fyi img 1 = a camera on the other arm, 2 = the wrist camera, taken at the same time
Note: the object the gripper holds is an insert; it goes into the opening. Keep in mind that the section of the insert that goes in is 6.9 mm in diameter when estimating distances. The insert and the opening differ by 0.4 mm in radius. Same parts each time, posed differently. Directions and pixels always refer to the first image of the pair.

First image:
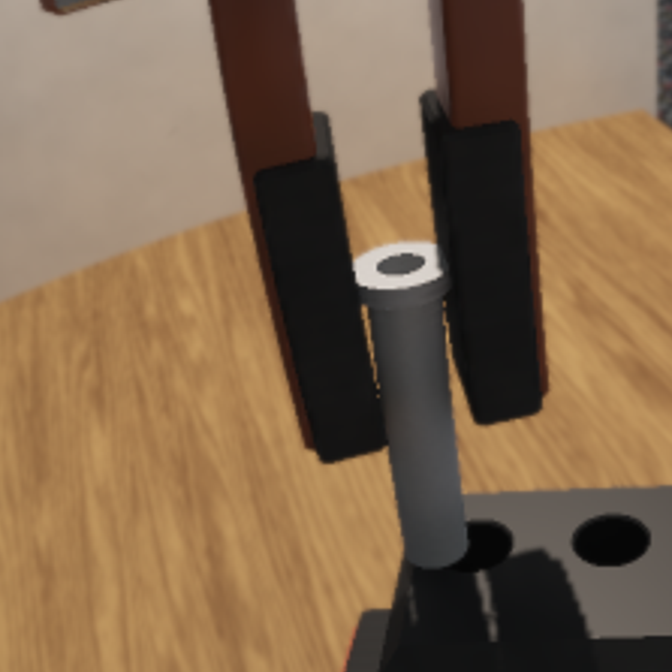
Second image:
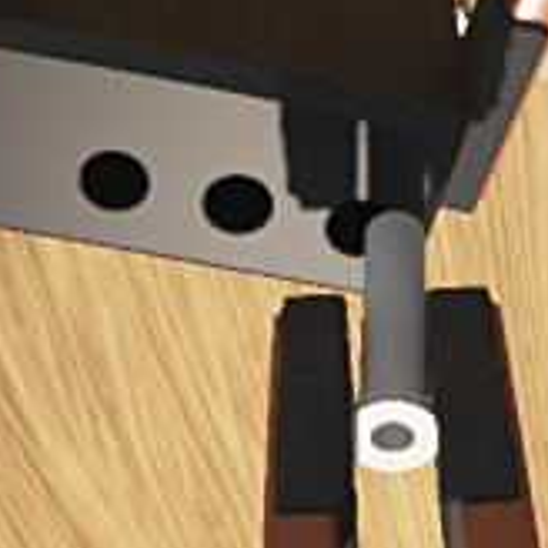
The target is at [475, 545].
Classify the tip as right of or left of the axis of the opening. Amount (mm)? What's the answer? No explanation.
Left, 4 mm

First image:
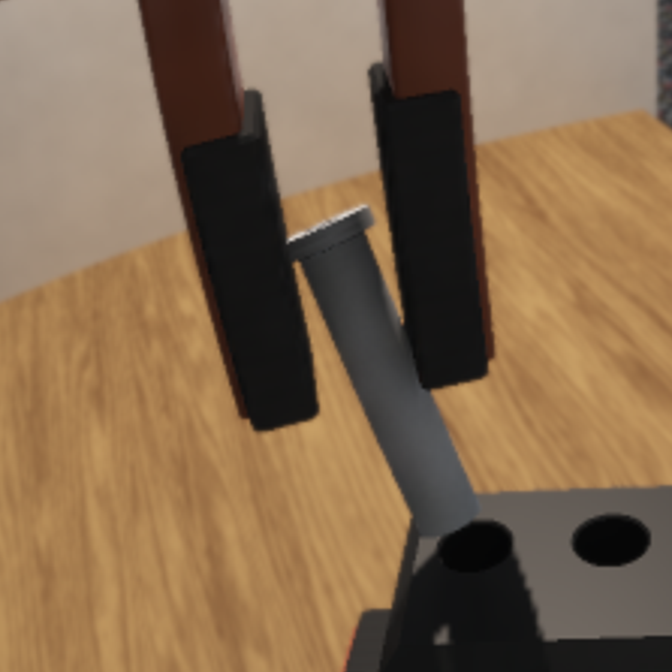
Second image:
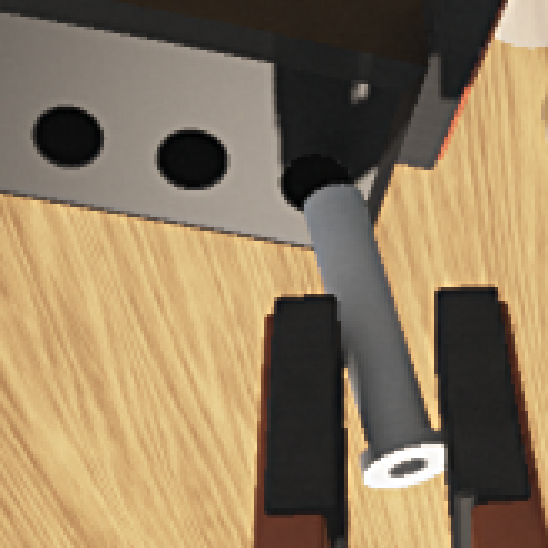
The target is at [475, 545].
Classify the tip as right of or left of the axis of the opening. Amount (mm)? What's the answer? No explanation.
Left, 2 mm

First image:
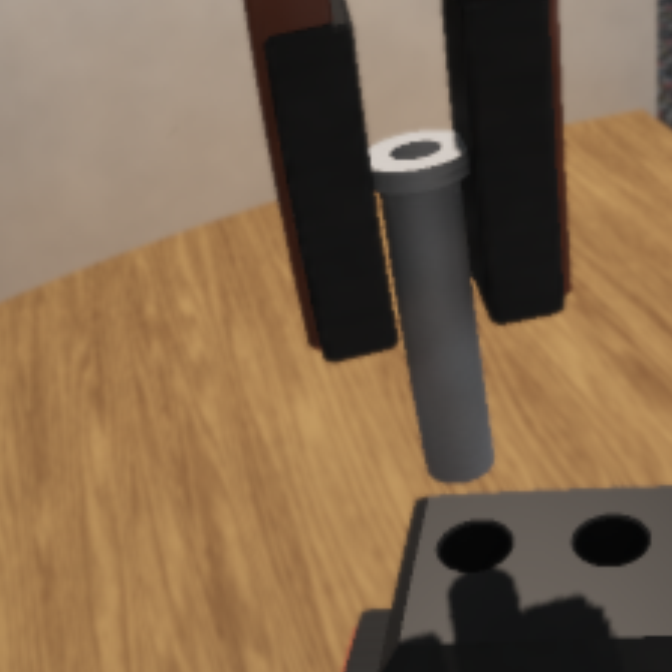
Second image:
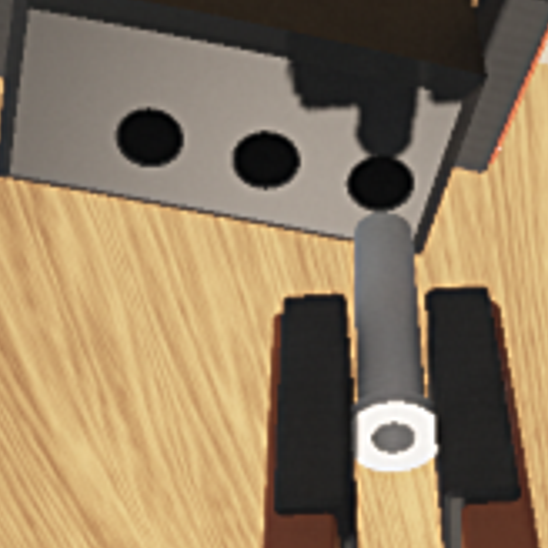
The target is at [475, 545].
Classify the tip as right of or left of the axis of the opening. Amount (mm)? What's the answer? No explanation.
0 mm

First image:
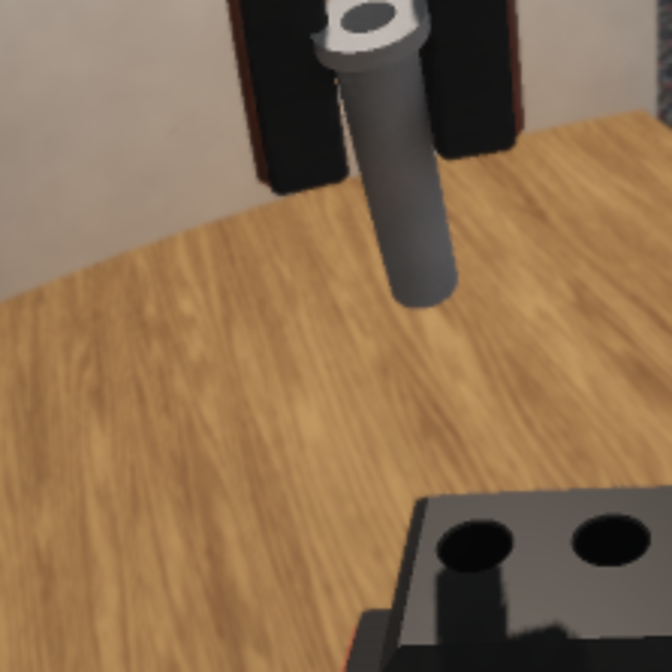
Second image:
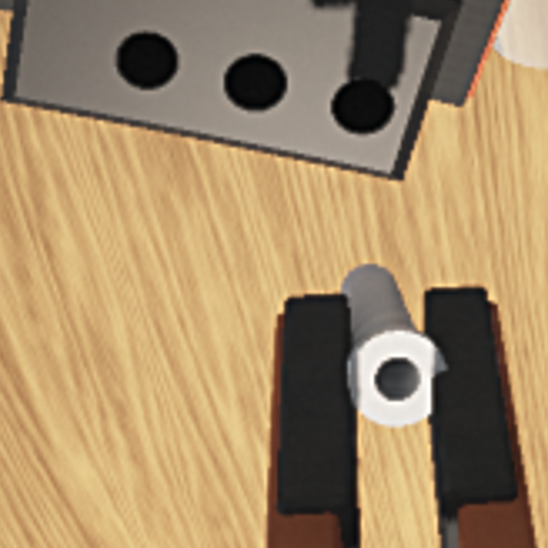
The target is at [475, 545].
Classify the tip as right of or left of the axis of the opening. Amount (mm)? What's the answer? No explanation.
Left, 1 mm

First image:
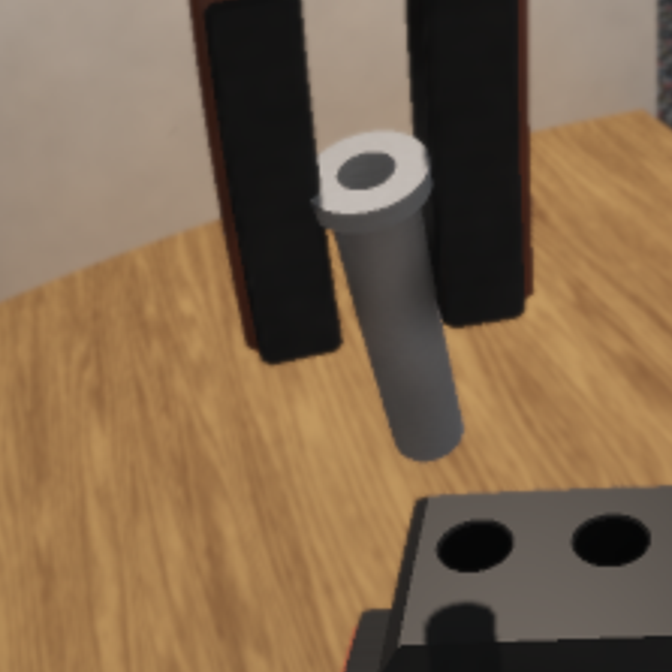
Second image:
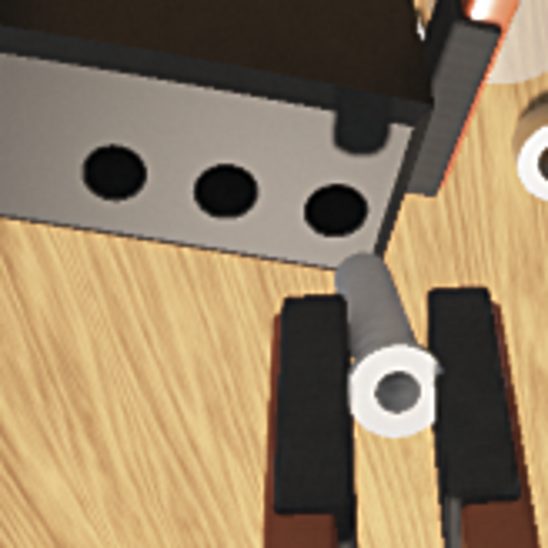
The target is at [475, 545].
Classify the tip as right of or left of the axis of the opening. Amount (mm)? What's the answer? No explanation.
Left, 3 mm
